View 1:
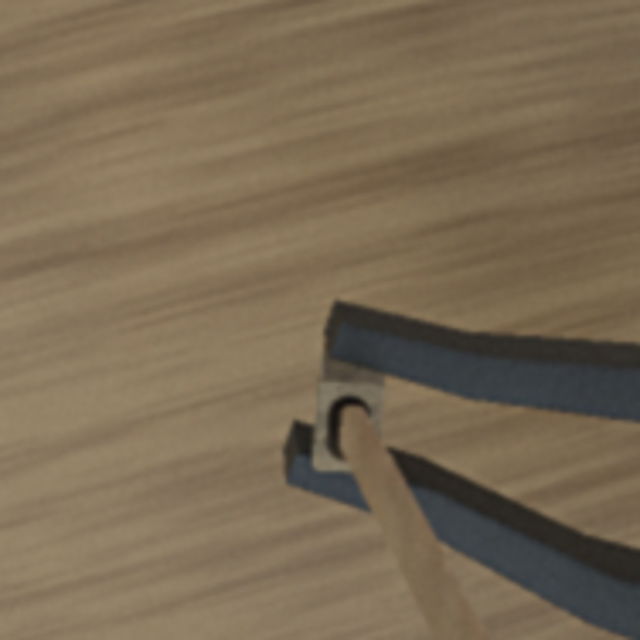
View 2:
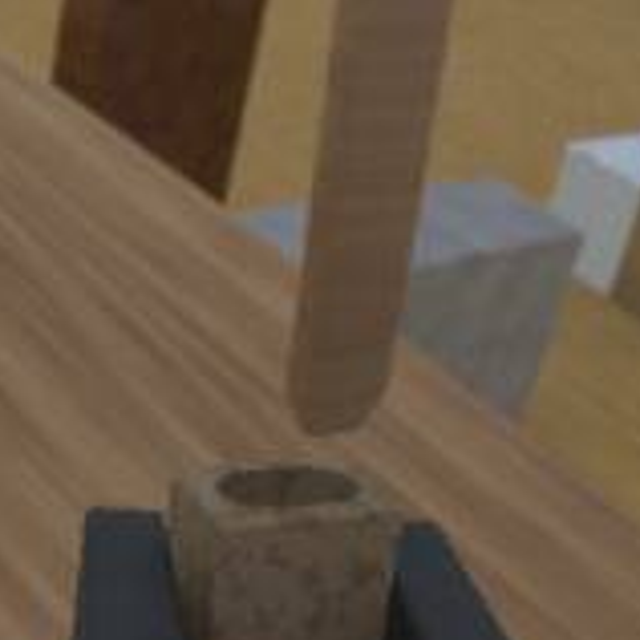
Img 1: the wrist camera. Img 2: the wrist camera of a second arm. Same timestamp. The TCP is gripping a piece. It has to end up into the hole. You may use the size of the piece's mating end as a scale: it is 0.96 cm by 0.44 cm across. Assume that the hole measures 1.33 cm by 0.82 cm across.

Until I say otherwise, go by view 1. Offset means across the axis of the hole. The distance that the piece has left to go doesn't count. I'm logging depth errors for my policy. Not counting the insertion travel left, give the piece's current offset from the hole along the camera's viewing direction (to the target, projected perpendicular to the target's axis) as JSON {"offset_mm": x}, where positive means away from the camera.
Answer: {"offset_mm": -4}
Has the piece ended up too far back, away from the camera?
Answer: No
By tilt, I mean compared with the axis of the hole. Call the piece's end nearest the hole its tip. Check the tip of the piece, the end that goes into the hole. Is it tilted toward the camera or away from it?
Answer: Toward the camera
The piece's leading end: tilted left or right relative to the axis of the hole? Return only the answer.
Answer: Left
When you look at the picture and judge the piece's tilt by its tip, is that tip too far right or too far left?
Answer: The tip is too far left.
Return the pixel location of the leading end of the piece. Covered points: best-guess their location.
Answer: (348, 420)
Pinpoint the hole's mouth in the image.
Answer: (348, 428)
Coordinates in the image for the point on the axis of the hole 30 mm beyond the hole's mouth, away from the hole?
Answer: (344, 488)
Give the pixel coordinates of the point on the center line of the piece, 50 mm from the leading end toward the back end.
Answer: (421, 561)
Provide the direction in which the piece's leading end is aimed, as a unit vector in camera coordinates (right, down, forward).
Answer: [-0.26, -0.44, 0.86]
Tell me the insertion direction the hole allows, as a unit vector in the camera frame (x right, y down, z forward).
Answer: [-0.03, -0.34, 0.94]
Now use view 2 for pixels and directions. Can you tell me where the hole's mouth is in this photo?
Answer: (287, 487)
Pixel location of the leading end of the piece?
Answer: (330, 424)
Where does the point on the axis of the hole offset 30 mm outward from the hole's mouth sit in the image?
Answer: (323, 150)
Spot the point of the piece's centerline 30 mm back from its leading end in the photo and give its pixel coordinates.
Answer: (379, 110)
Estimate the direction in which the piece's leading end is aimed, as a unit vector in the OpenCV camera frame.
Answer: [-0.04, 0.86, 0.51]
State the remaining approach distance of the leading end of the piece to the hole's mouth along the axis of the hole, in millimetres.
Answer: 6 mm
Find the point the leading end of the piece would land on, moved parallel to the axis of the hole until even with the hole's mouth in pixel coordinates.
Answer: (322, 483)
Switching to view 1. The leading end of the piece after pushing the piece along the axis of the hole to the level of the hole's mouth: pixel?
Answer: (349, 411)
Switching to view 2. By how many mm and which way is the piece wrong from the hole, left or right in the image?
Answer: 3 mm right
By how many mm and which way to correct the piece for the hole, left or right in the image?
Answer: 3 mm left
